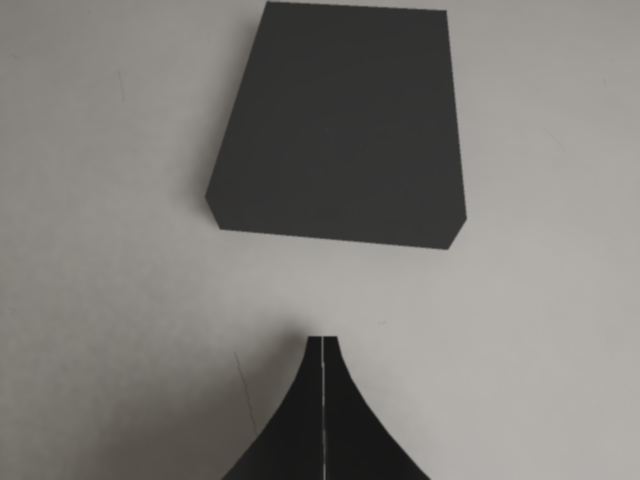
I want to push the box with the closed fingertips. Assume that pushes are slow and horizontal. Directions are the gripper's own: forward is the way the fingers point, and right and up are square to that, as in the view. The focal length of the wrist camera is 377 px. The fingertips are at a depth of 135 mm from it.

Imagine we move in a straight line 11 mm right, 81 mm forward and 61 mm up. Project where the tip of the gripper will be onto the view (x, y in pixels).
(342, 136)

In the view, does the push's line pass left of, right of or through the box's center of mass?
Through it

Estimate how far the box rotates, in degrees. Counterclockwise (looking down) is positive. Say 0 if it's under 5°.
0
